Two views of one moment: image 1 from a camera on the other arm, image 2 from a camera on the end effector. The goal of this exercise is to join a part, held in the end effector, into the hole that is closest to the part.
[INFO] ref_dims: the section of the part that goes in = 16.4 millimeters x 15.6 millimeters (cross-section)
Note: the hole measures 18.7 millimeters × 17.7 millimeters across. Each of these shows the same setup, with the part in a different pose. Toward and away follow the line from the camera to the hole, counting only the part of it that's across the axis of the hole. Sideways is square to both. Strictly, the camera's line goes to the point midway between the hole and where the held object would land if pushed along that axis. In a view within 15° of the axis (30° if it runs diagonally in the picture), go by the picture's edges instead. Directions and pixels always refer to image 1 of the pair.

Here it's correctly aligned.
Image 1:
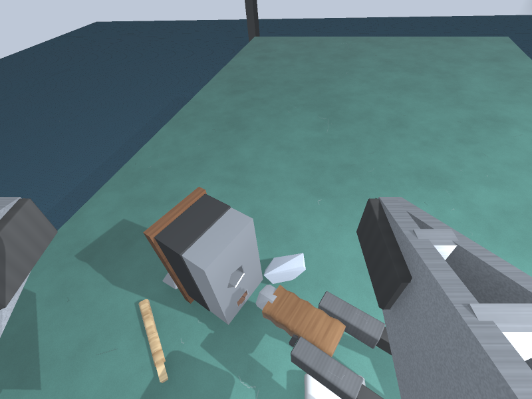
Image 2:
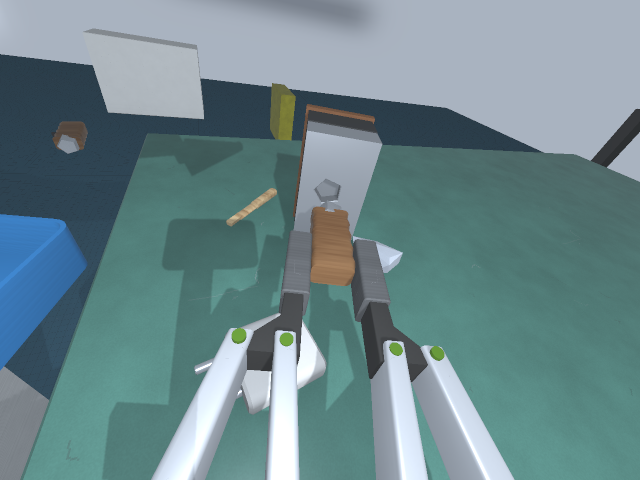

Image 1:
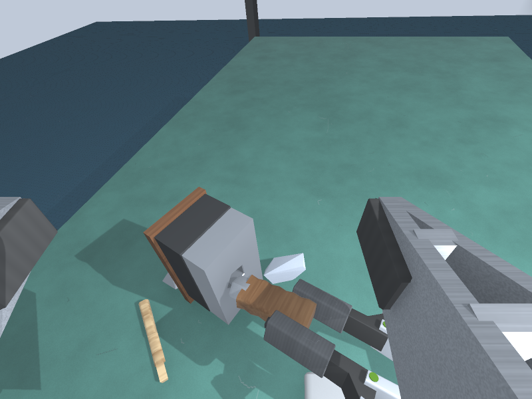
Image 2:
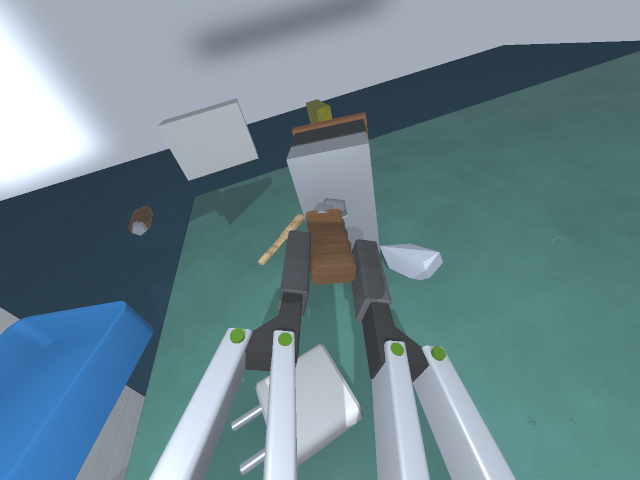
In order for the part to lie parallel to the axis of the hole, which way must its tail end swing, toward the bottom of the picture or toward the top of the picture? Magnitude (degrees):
down, 8 deg
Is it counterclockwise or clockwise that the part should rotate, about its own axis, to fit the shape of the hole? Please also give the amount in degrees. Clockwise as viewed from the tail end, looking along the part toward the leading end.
counterclockwise, 10 deg
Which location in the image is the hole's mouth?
(236, 277)
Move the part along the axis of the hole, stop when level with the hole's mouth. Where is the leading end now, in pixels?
(230, 283)
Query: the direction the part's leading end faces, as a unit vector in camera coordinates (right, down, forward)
[-0.89, -0.27, 0.37]

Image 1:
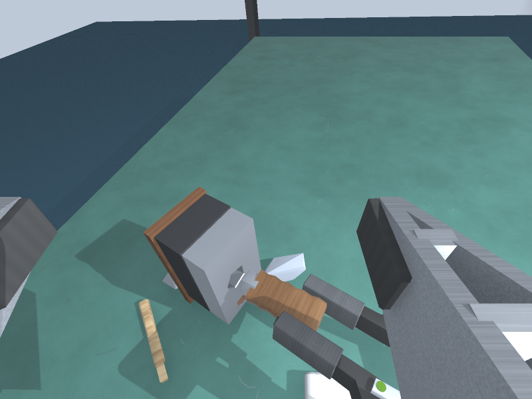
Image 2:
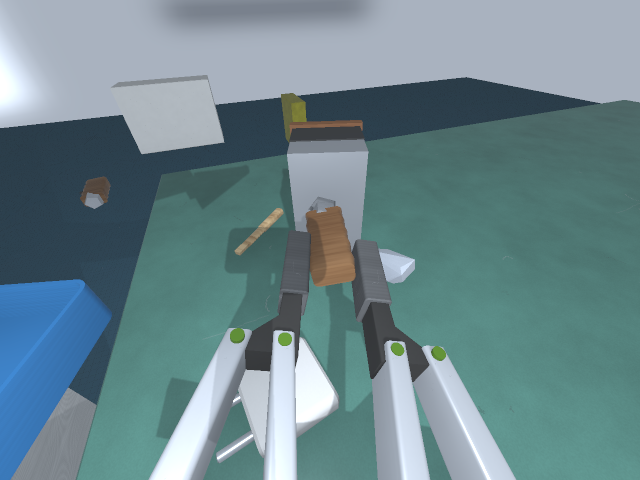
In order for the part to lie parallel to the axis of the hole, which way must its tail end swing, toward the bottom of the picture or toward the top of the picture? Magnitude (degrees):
down, 4 deg
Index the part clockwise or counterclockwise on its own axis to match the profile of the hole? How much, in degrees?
clockwise, 8 deg
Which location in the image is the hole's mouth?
(236, 277)
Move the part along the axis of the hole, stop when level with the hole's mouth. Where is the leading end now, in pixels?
(235, 274)
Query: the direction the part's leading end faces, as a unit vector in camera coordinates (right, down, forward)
[-0.86, -0.32, 0.41]
